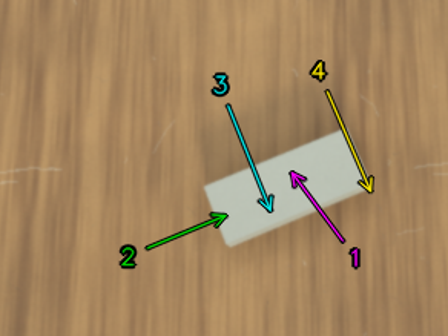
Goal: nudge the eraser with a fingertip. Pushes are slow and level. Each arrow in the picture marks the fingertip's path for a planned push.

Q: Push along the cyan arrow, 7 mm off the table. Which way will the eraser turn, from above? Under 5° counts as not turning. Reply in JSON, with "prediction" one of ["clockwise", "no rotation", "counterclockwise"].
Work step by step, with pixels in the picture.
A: The push goes from (228, 105) to (270, 210).
In the picture, it goes mostly down.
The center of mass is at (288, 187).
The push's line passes left of the center of mass.
Pushing down, left of the center of mass, turns it counterclockwise.
Answer: {"prediction": "counterclockwise"}
